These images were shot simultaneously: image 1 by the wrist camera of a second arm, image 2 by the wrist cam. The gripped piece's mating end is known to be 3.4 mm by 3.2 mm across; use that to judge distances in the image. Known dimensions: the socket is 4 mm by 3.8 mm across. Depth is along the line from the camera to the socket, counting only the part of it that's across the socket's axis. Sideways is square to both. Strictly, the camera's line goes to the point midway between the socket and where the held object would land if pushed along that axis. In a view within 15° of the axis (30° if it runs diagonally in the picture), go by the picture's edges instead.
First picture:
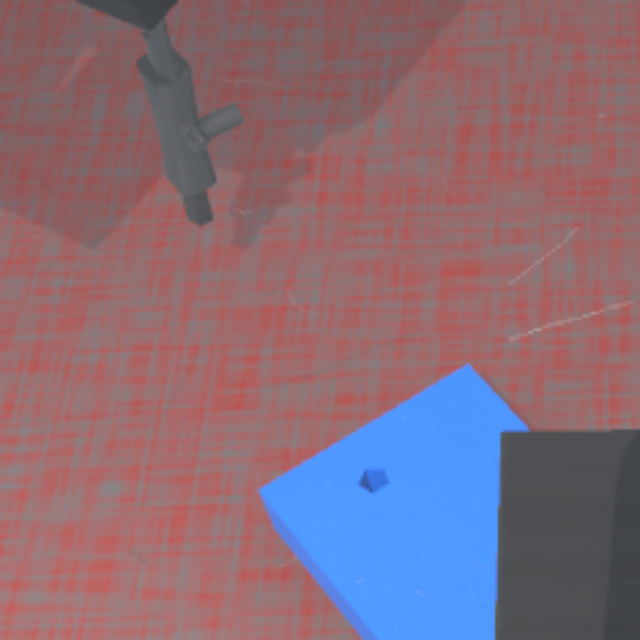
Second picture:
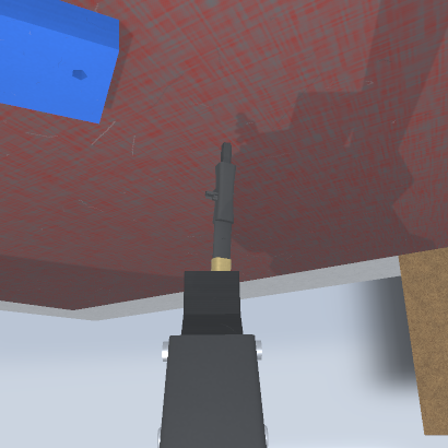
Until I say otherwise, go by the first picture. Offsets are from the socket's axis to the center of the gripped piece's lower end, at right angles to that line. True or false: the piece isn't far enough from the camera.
False
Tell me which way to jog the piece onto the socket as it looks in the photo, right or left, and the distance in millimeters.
Right, 9 millimeters
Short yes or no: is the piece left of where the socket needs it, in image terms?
Yes
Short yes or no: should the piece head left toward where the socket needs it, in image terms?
No
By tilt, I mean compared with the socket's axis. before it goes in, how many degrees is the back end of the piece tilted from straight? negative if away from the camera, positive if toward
+3°
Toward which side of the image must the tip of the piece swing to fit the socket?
Right
